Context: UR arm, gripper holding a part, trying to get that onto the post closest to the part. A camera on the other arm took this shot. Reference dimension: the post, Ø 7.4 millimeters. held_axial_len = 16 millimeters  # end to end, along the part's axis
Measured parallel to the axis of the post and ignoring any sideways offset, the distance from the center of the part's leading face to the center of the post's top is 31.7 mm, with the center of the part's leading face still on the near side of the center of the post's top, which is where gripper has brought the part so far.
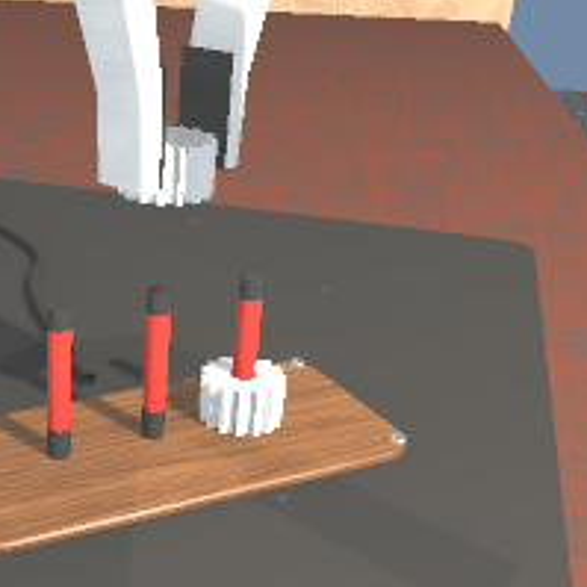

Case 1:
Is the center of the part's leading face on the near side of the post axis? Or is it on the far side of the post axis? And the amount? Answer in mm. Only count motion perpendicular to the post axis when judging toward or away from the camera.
Unclear from this view: probably between 7 mm to the near side and 3 mm to the far side. I'd look again from closer, or from another side.
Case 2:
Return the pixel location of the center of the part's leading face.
(165, 191)
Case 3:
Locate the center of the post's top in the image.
(159, 290)
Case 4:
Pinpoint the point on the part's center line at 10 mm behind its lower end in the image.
(166, 157)
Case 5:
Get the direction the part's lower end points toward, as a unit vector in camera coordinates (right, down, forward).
[-0.01, 0.91, 0.42]
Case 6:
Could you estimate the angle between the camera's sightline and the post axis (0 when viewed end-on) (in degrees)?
67.4
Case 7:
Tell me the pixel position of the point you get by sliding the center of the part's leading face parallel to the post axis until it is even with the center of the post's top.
(160, 291)
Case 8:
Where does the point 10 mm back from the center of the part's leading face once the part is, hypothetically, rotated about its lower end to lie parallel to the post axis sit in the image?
(166, 157)
